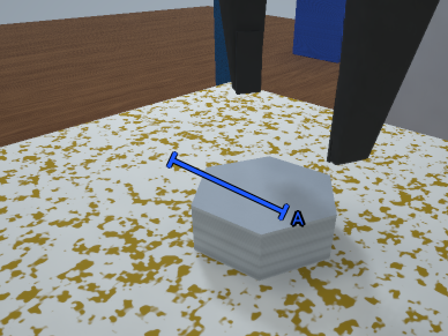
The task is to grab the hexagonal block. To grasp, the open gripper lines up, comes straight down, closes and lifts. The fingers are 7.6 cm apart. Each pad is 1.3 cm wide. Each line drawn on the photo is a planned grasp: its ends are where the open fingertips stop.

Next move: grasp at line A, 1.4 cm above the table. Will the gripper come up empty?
Yes
